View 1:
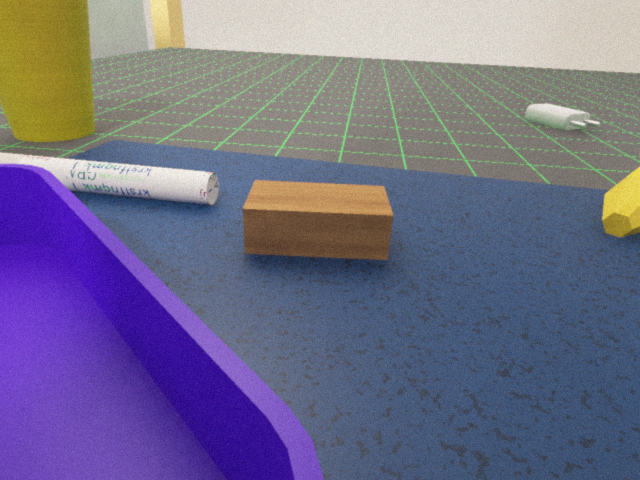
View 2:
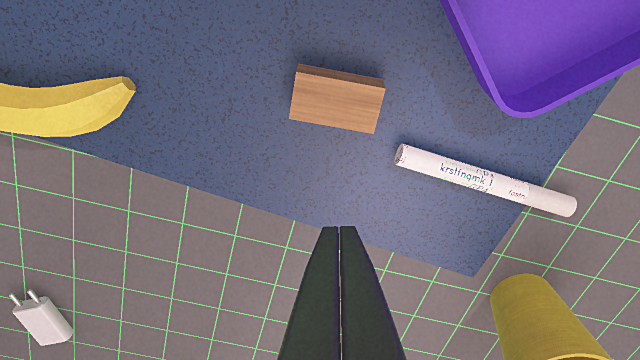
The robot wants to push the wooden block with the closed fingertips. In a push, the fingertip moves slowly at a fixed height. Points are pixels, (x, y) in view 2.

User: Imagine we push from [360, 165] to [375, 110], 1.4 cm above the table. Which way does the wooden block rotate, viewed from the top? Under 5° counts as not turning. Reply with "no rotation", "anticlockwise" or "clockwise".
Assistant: anticlockwise
